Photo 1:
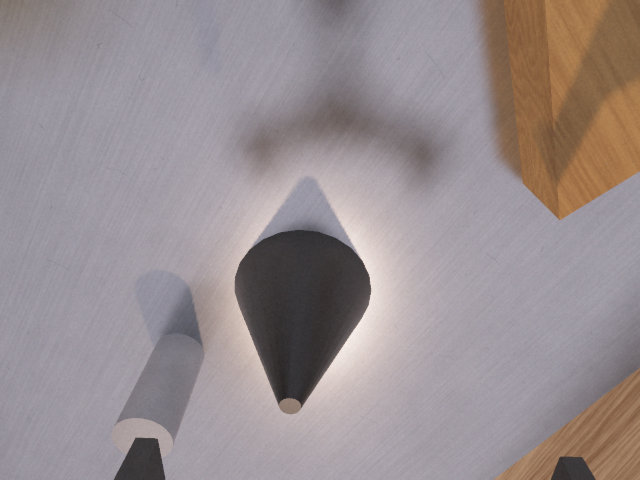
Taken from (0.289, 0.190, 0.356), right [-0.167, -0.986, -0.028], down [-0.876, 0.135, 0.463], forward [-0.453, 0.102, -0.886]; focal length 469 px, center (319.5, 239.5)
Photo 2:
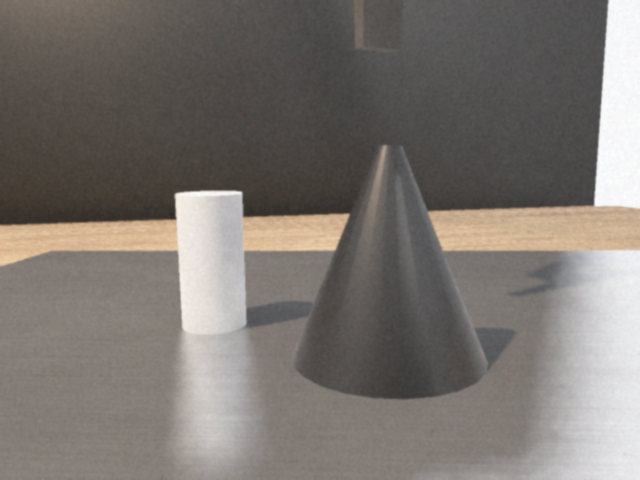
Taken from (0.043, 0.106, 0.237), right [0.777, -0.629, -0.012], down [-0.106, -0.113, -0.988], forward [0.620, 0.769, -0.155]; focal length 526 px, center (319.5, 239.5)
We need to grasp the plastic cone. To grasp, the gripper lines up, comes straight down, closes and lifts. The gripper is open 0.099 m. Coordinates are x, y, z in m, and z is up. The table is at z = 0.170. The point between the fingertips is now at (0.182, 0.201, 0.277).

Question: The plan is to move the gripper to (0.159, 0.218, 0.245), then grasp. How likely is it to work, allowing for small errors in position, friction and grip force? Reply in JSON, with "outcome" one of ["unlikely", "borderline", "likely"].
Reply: {"outcome": "unlikely"}
